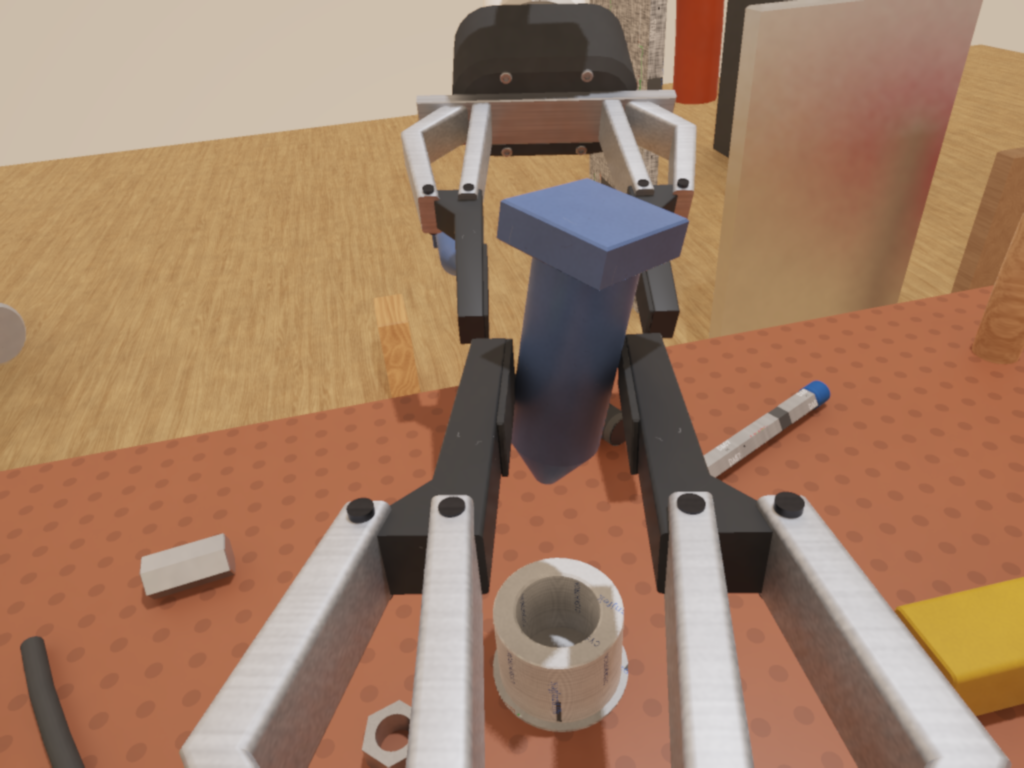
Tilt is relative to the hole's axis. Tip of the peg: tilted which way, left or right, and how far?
10° to the left

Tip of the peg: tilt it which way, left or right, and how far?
10° to the right

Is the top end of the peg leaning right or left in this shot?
Right.

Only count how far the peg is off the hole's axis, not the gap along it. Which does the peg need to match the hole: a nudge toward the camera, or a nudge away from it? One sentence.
It needs a nudge toward the camera.

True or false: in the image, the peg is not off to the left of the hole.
False

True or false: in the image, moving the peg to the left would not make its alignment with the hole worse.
False

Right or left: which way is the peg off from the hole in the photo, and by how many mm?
Left, 1.5 mm
